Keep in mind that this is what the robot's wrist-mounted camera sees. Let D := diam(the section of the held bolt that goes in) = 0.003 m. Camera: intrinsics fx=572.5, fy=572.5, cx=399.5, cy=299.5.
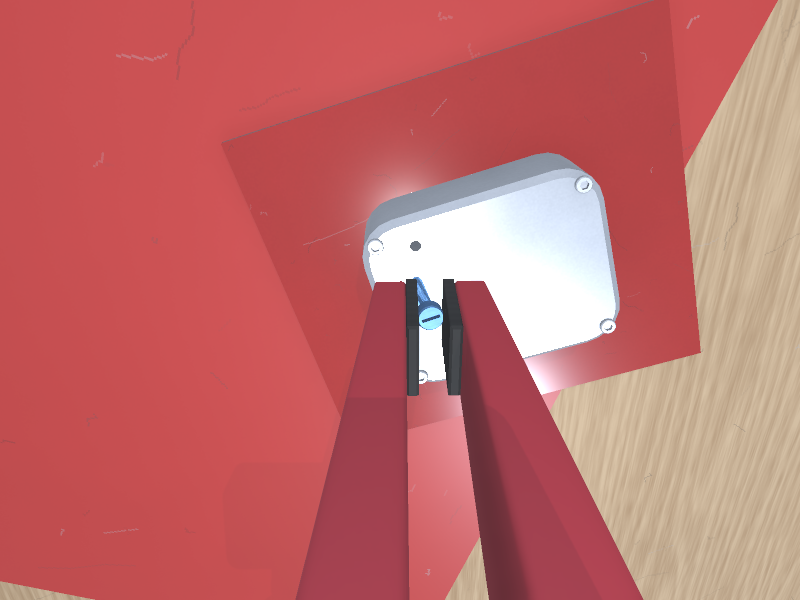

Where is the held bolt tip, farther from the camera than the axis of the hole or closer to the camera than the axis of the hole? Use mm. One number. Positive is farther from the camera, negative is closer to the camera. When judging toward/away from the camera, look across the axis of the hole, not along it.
-2.3

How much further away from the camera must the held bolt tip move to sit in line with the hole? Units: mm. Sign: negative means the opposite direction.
+2.3

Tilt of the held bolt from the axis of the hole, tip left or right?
left

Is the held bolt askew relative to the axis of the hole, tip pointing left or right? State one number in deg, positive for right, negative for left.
-7

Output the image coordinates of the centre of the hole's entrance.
[415, 246]

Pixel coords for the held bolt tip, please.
[416, 282]

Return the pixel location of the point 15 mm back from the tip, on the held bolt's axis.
[427, 309]

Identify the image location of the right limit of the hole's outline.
[421, 245]

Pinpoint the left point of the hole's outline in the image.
[409, 246]

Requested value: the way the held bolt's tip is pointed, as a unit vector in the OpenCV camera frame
[-0.14, -0.42, 0.90]

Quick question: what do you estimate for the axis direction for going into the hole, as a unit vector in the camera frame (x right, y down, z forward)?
[-0.02, -0.43, 0.90]

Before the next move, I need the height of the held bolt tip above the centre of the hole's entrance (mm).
30.2 mm

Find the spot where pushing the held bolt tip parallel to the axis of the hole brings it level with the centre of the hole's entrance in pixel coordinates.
[411, 239]
